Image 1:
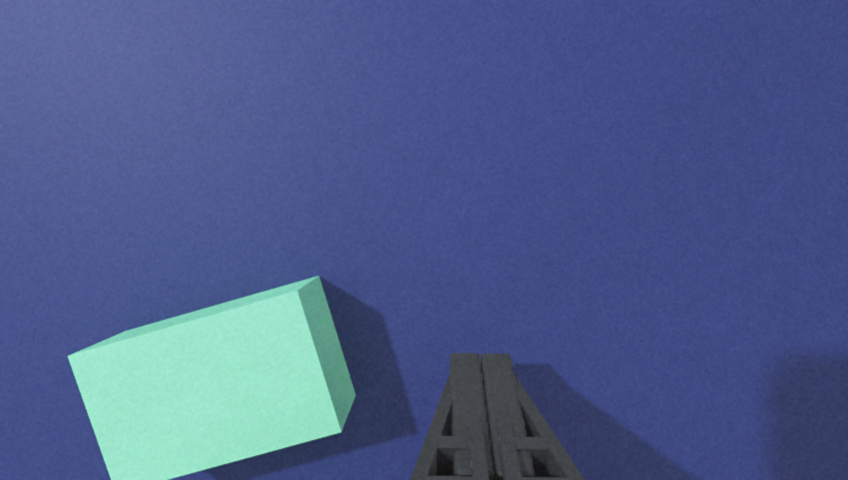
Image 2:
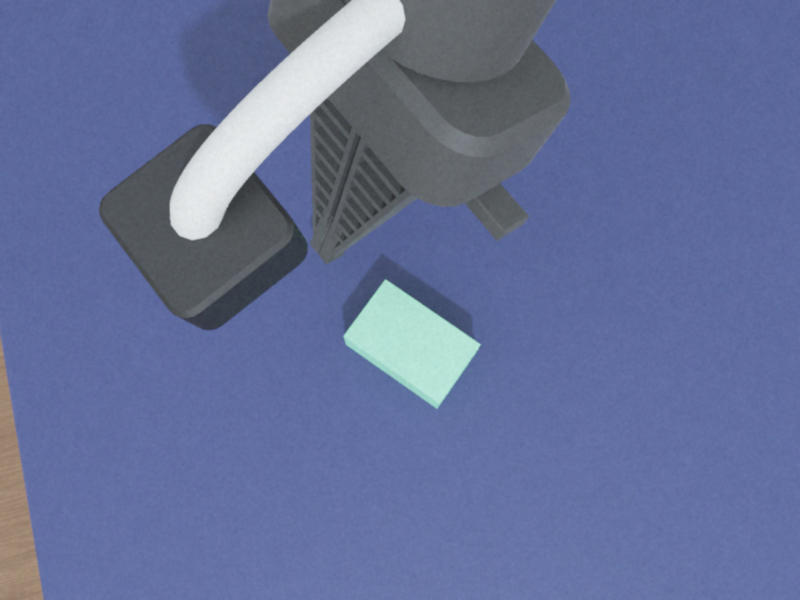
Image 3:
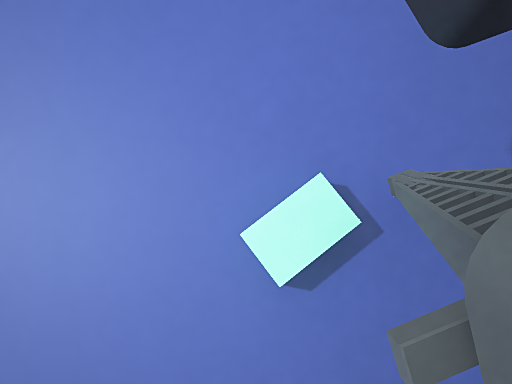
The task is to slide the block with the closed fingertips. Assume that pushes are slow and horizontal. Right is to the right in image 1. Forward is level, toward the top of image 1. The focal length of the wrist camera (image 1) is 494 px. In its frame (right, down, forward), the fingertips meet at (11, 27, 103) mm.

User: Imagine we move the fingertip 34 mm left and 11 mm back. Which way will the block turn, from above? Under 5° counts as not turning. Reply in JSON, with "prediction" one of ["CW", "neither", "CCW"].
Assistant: {"prediction": "CW"}
